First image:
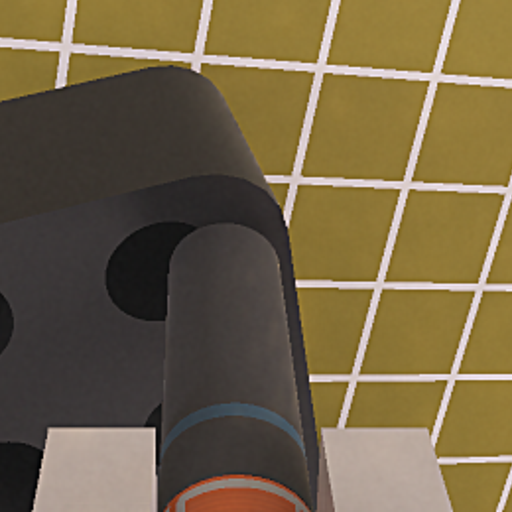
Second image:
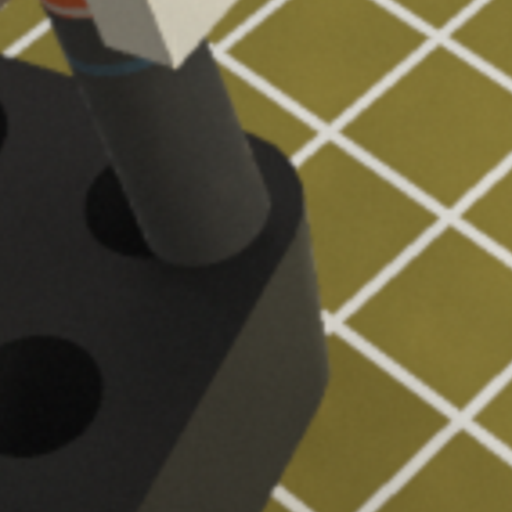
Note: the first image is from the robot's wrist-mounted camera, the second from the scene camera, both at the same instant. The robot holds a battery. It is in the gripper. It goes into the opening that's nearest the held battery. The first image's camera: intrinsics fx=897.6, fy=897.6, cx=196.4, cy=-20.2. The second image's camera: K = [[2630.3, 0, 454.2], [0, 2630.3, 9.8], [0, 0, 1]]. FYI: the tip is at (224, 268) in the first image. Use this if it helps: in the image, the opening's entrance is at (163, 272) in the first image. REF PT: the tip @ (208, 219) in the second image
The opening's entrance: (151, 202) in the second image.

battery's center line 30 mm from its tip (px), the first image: (232, 461)
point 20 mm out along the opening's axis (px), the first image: (194, 385)
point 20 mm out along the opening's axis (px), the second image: (126, 89)
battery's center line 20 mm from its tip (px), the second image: (155, 93)
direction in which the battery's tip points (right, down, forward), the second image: [0.22, 0.72, 0.66]
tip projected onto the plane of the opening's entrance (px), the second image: (209, 227)
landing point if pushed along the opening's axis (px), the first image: (221, 261)
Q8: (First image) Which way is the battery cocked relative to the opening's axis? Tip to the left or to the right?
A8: right
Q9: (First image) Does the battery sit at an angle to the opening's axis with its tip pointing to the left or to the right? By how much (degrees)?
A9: right, 11.1 degrees
